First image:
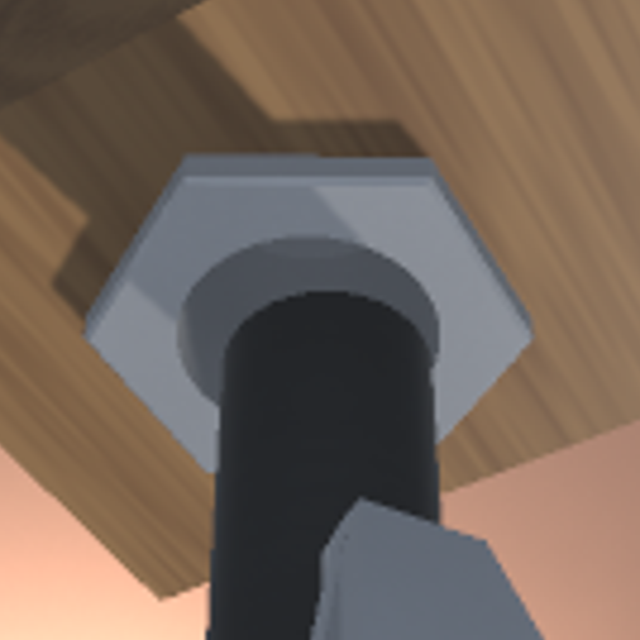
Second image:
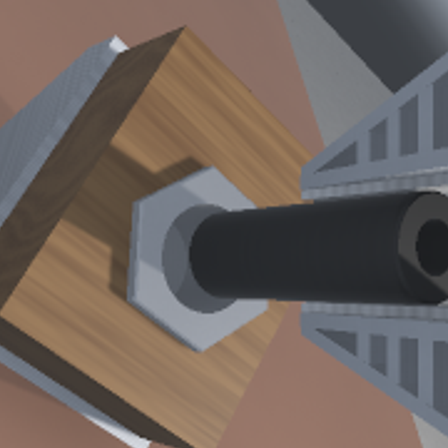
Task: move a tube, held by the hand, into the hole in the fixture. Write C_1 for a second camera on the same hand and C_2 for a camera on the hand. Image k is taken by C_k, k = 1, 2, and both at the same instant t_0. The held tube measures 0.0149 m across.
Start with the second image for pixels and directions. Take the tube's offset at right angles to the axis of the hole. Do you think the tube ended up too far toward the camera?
No
